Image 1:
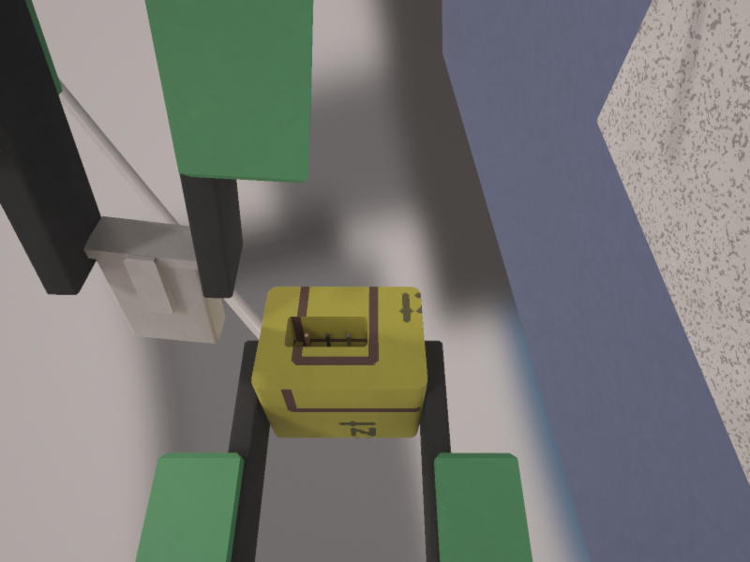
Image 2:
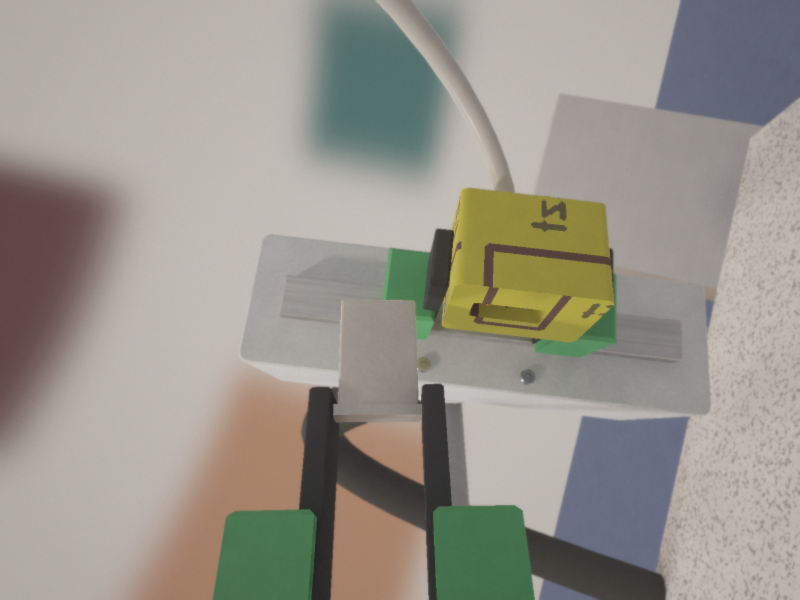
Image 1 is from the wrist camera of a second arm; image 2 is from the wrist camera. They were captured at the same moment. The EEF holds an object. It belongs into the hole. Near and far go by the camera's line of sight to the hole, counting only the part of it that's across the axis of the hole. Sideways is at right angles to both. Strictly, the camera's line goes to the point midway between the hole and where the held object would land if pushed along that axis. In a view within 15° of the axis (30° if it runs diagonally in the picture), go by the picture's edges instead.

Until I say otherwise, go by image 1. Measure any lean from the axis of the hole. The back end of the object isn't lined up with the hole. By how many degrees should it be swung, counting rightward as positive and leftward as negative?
-7°
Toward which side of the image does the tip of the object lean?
Left
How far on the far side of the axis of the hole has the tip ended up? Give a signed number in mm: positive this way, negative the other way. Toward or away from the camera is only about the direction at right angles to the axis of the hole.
12.0
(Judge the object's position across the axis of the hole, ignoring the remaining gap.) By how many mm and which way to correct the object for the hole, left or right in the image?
25.4 mm right
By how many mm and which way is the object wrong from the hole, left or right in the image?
25.4 mm left
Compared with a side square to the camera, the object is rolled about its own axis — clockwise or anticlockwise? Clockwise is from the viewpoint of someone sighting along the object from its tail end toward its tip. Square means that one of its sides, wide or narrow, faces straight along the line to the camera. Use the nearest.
clockwise
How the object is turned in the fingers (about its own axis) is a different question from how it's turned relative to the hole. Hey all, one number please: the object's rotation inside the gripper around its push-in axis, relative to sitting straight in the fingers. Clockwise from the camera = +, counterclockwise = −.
6°
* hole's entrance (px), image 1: x=326, y=331
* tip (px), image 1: x=181, y=326
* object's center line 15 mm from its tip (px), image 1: x=163, y=276
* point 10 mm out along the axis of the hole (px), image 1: x=322, y=300
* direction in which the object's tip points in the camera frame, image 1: [-0.13, 0.63, 0.76]
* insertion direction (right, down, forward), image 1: [0.00, 0.64, 0.77]
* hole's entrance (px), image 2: x=507, y=313
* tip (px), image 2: x=378, y=305
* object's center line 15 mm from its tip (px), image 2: x=378, y=372
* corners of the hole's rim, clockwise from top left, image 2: x=473, y=302, x=549, y=311, x=539, y=323, x=467, y=315
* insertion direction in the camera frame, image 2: [0.11, -0.90, 0.42]
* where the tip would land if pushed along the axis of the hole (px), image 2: x=379, y=298
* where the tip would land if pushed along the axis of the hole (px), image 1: x=184, y=331
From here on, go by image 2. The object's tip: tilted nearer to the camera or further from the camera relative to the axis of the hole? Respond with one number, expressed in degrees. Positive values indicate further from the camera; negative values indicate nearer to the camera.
-1
